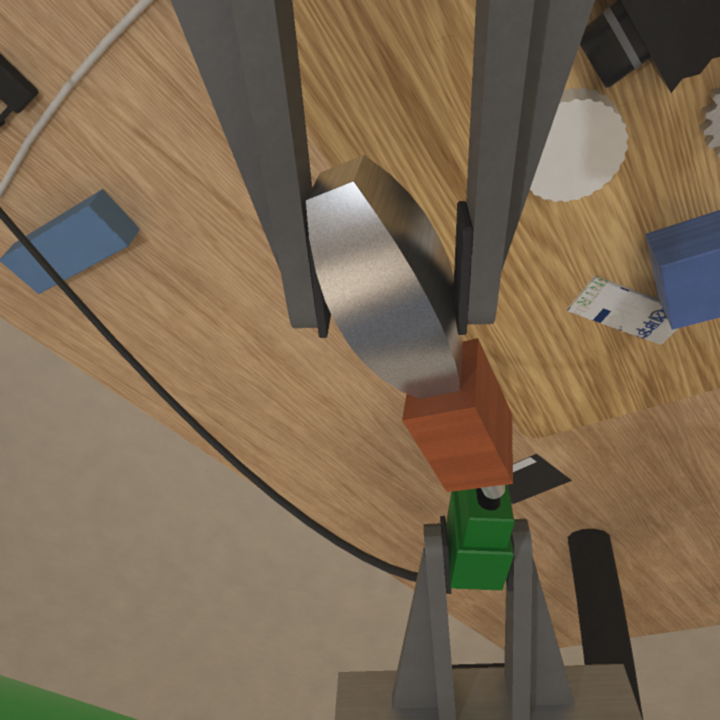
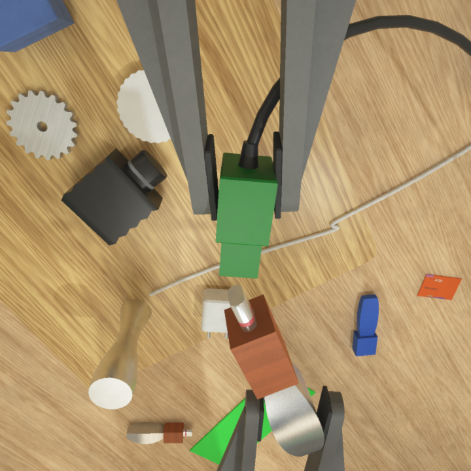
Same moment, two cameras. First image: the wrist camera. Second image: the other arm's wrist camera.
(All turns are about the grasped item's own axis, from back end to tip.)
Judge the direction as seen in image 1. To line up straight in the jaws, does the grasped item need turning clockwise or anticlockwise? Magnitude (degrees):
Anticlockwise, 8.4°

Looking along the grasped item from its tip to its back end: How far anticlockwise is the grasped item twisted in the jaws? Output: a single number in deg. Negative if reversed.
8.4

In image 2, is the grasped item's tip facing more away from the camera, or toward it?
Toward

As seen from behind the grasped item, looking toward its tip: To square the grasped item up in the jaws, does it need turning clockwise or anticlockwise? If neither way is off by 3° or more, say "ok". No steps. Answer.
Anticlockwise

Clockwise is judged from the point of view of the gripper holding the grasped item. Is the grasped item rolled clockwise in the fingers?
Yes
